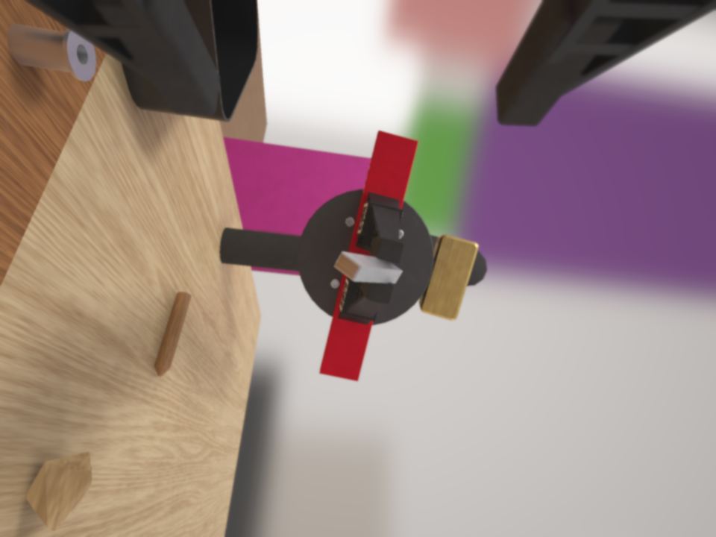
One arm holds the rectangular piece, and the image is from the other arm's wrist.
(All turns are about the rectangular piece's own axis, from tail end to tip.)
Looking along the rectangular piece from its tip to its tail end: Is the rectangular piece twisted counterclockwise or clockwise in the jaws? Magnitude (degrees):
17.6 degrees clockwise
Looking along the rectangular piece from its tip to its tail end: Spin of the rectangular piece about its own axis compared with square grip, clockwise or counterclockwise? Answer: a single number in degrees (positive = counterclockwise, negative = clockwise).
-17.6
